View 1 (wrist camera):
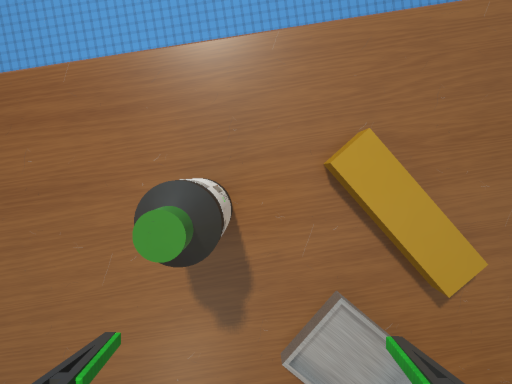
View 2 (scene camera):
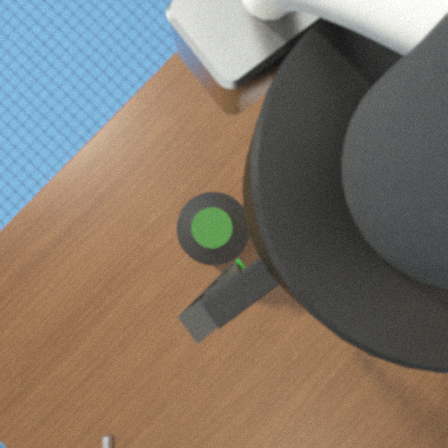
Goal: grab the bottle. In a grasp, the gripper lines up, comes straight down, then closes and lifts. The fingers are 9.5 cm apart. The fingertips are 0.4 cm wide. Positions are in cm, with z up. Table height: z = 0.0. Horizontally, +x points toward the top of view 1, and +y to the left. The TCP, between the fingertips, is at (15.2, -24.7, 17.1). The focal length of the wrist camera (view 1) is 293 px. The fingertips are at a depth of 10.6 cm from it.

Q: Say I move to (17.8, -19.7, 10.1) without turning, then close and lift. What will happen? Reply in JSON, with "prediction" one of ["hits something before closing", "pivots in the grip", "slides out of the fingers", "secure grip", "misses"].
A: {"prediction": "secure grip"}

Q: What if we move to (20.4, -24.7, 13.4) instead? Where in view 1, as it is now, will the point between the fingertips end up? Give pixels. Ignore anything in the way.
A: (254, 189)

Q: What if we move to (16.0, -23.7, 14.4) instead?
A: (231, 288)

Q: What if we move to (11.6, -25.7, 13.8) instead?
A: (273, 373)
